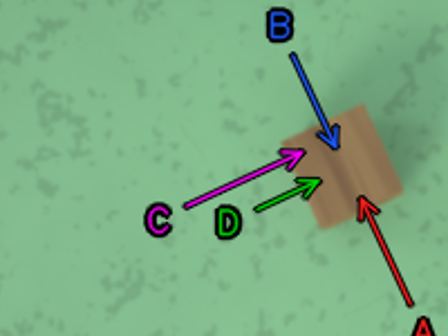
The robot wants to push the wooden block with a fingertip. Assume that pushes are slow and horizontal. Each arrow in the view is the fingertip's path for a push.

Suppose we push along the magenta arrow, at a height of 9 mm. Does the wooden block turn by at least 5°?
Yes
